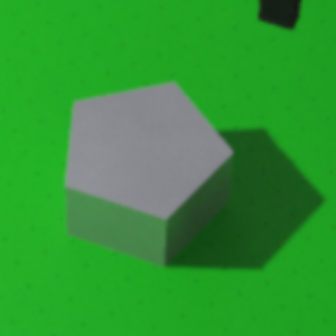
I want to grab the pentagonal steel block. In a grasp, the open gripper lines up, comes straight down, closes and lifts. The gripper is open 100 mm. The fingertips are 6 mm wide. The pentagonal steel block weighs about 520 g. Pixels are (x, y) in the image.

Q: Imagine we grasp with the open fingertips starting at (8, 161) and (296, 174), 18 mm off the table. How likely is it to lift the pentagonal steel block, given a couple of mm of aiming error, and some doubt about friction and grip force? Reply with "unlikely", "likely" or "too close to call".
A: likely
